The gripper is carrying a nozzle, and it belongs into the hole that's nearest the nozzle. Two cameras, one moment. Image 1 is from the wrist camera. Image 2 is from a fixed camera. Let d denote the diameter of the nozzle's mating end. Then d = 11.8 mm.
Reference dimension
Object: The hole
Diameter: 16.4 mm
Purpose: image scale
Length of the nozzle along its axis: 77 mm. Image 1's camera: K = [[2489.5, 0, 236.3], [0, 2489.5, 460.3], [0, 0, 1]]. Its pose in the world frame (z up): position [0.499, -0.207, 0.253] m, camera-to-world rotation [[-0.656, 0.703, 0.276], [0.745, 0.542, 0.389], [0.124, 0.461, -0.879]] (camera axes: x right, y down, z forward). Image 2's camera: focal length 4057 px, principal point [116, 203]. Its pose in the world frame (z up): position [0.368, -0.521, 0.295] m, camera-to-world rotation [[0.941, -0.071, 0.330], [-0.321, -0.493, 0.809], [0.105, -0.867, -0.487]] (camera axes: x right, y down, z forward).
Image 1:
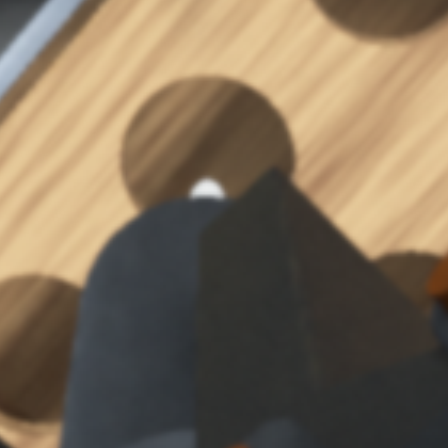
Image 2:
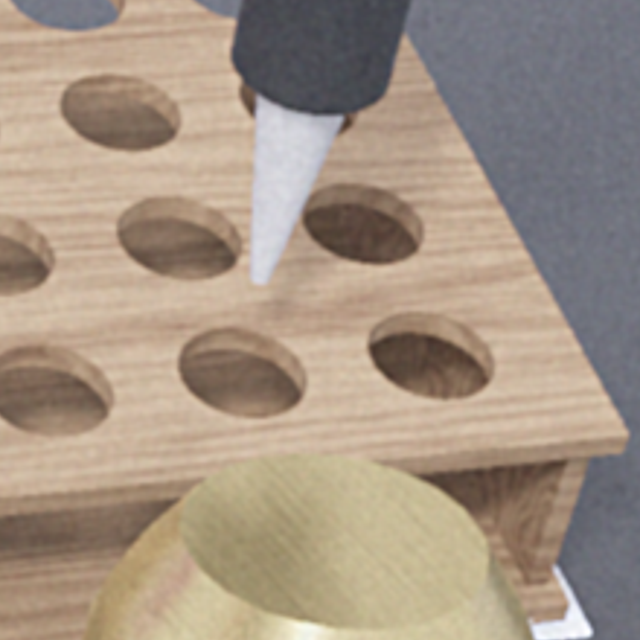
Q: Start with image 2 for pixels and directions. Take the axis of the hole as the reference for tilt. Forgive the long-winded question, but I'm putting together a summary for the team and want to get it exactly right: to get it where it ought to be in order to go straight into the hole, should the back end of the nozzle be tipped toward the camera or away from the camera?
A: Toward
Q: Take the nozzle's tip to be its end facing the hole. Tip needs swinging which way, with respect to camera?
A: Away from the camera.
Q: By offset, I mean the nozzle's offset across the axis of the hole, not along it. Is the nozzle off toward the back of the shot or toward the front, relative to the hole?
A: Toward the front
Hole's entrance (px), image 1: [208, 161]
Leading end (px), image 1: [207, 194]
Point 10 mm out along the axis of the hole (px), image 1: [204, 188]
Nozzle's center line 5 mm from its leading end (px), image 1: [207, 211]
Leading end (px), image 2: [259, 277]
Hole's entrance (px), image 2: [242, 372]
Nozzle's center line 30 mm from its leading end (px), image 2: [308, 74]
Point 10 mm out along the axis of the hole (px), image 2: [257, 312]
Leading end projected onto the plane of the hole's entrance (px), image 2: [235, 375]
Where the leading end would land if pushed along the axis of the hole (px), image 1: [212, 150]
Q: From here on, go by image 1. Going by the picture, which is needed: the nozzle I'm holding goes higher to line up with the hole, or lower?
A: lower
